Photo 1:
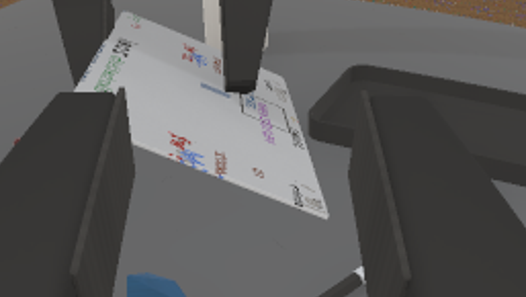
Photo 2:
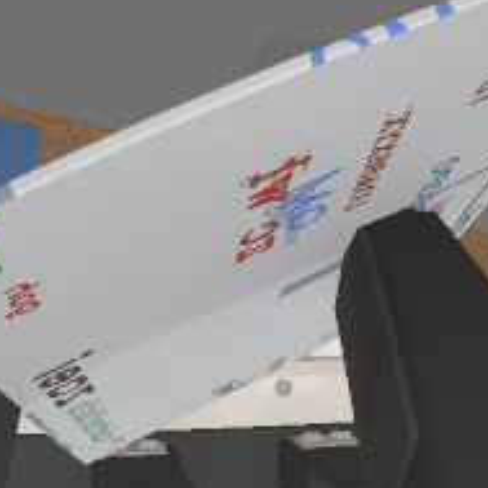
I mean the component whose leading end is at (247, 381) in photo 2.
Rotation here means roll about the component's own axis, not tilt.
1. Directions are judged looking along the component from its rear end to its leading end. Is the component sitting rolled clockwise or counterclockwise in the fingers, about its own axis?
Counterclockwise

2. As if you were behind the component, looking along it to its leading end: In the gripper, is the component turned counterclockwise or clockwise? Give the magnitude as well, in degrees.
28° counterclockwise
